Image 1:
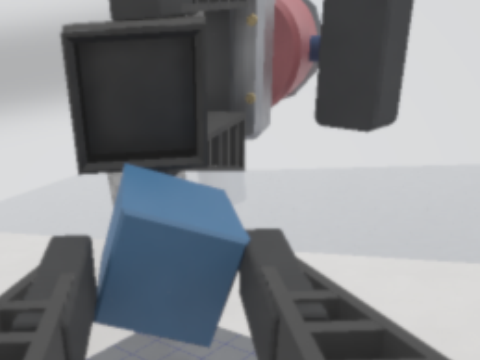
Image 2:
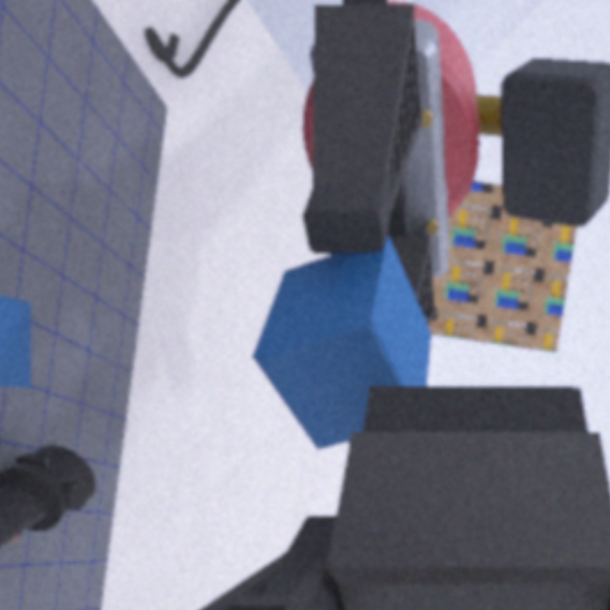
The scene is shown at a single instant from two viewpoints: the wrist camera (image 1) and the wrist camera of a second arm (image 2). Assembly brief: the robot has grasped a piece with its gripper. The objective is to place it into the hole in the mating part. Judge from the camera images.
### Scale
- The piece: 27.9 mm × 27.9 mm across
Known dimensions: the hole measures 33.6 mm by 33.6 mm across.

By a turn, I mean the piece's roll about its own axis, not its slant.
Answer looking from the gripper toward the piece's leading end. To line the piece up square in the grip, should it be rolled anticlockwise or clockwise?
anticlockwise
